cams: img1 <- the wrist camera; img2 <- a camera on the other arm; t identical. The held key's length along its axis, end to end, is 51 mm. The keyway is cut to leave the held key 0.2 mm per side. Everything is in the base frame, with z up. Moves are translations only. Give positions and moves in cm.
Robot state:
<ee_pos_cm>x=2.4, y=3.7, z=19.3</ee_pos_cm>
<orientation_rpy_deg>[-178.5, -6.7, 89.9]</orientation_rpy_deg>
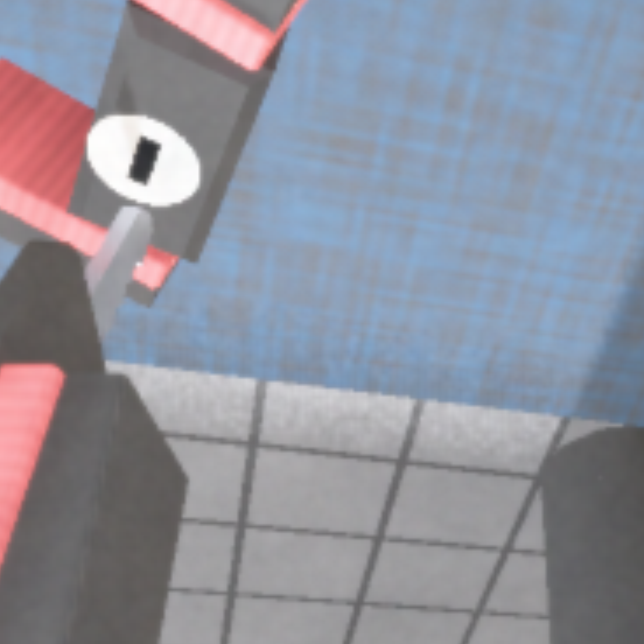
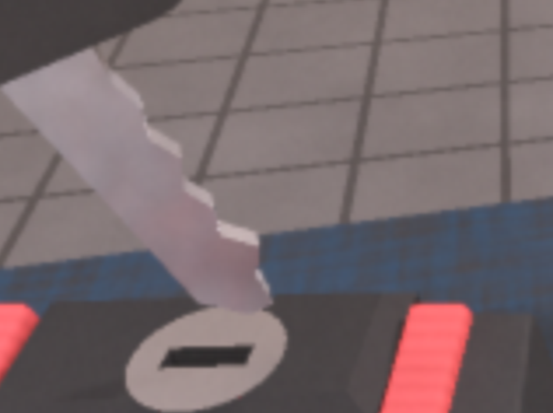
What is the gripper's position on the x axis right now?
2.4
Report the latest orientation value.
[-178.5, -6.7, 89.9]
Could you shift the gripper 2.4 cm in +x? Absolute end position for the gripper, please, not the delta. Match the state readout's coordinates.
x=4.8, y=3.7, z=19.3
